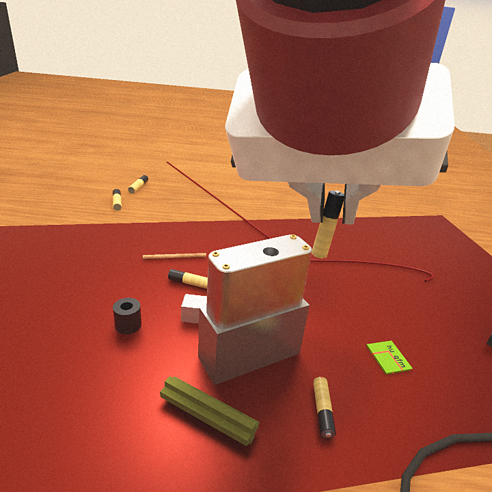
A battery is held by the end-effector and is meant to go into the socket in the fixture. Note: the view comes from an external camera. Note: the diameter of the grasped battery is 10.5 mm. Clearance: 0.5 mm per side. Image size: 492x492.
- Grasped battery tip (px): (319, 255)
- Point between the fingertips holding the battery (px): (333, 211)
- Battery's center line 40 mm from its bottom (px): (335, 199)
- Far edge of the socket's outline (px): (271, 247)
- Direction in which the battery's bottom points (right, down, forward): [-0.19, 0.89, 0.42]
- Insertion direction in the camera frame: [-0.08, 0.85, 0.52]
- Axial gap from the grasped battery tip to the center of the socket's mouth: 4.7 mm
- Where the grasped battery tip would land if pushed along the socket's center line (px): (317, 261)
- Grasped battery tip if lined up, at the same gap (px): (271, 245)
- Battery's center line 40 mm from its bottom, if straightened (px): (329, 201)

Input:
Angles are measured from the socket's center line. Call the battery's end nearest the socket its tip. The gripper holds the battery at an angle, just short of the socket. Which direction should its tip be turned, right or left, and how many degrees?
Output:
Right, 5 degrees

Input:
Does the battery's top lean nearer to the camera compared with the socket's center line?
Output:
No

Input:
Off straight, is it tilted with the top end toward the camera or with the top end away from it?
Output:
Top away
